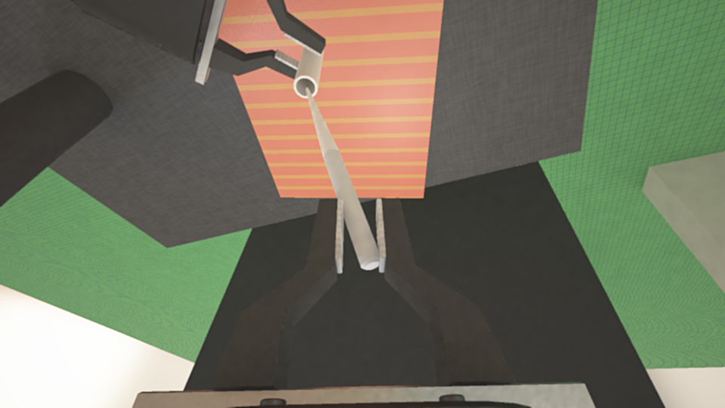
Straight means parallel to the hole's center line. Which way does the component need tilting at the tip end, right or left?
Right
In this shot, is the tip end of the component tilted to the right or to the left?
It's tilted to the left.
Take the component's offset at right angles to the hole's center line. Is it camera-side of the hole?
Yes.
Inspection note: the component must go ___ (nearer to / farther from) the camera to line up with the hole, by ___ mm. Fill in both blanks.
Farther from, 11.7 mm
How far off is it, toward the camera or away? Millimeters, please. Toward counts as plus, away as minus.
+11.7 mm
